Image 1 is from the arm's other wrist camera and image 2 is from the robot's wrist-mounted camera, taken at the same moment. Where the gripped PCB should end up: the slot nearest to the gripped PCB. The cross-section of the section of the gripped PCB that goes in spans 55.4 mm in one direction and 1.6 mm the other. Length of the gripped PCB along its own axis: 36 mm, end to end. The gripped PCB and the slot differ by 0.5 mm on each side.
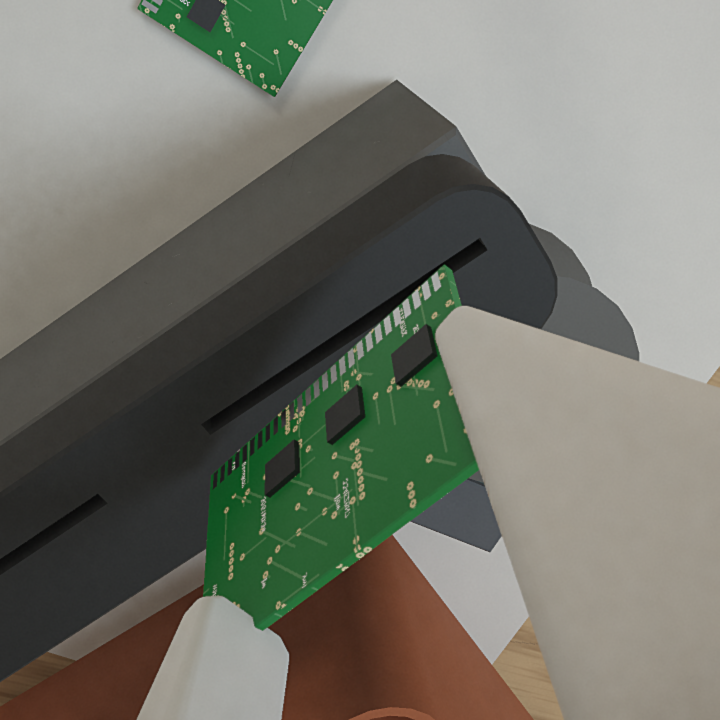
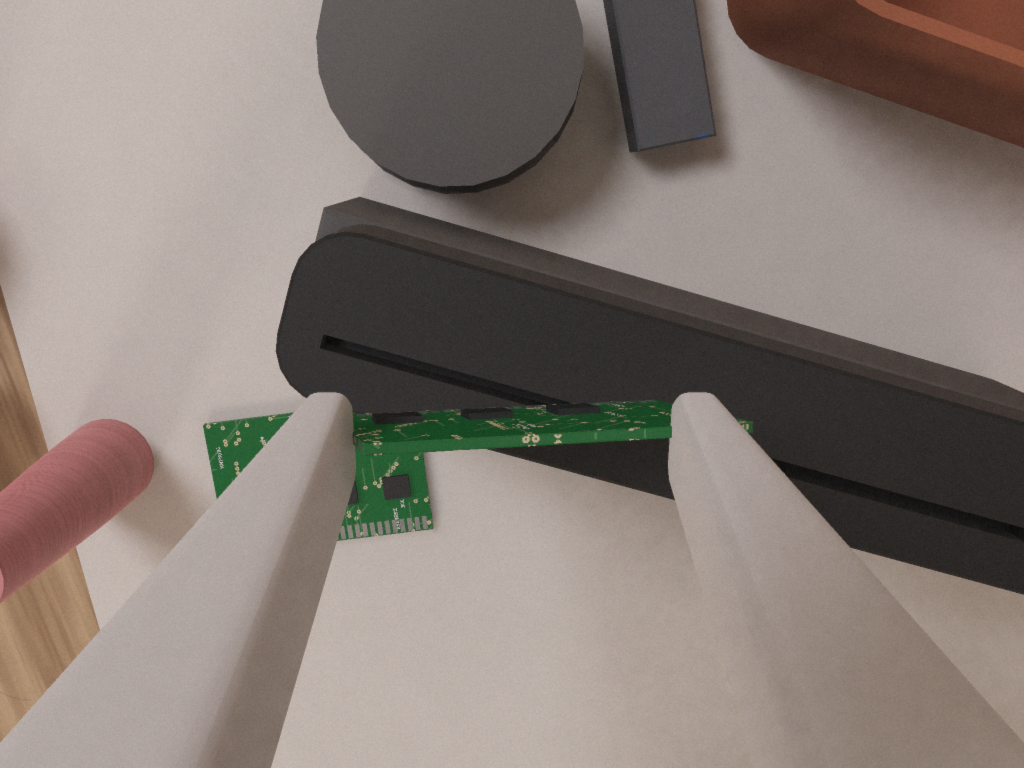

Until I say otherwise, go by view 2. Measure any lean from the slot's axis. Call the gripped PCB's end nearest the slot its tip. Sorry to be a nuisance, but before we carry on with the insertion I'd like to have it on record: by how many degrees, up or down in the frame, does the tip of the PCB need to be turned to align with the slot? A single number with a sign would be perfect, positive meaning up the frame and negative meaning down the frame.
+7.4°

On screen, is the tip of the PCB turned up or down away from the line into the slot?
down

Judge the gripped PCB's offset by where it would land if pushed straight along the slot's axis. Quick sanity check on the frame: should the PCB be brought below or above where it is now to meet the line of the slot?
Above

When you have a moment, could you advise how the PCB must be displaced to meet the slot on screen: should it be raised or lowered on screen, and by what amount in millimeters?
Raised, 2.4 mm

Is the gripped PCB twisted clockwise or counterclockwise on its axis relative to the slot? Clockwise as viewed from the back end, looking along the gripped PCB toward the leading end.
Counterclockwise

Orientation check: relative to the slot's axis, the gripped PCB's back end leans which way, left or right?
Right

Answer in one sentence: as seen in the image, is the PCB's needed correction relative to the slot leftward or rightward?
Its needed correction is leftward.

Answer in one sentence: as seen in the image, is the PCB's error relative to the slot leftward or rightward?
Its error is rightward.
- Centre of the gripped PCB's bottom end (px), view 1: (321, 380)
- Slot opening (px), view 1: (341, 338)
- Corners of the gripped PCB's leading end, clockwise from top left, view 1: (213, 472), (440, 267), (447, 273), (221, 475)
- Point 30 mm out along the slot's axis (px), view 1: (368, 426)
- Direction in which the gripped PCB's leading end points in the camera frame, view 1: [-0.08, -0.64, 0.76]
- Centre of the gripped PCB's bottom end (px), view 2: (501, 411)
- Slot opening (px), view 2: (475, 383)
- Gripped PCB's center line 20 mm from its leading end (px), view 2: (535, 424)
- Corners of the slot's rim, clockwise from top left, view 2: (323, 334), (628, 418), (623, 432), (319, 348)
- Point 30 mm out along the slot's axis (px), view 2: (474, 425)
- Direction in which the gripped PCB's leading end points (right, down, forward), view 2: [-0.26, -0.07, 0.96]
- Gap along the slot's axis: 11.5 mm
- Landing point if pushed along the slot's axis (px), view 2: (500, 396)
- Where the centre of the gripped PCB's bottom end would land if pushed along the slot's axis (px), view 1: (314, 350)

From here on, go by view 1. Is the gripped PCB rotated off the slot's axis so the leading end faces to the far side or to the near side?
Near side

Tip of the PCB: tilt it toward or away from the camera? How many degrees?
Away, 14.3°
